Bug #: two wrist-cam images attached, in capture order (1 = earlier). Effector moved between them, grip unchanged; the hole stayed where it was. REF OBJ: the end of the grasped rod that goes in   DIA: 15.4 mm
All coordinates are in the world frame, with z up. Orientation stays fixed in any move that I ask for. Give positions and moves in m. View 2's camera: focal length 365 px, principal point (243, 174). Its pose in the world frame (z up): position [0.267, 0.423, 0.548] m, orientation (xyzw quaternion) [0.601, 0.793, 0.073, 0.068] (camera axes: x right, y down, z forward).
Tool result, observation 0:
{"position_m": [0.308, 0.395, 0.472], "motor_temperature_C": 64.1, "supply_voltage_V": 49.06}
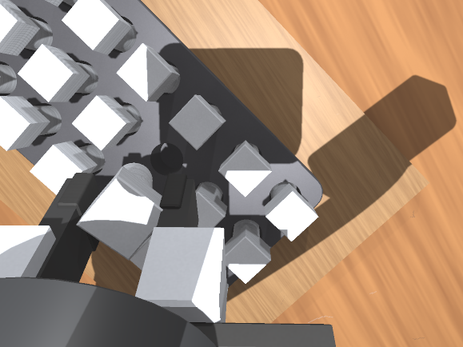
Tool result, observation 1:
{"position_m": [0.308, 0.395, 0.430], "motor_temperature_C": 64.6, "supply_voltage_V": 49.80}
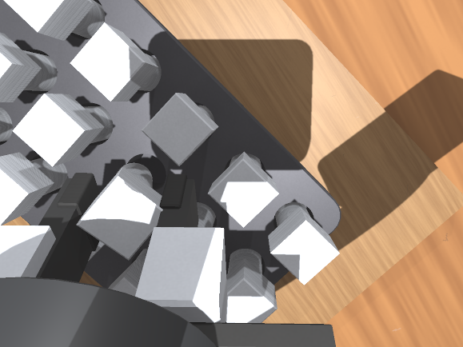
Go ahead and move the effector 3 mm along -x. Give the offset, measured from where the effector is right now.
[-0.003, 0.000, 0.000]
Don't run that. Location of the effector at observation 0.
[0.308, 0.395, 0.472]
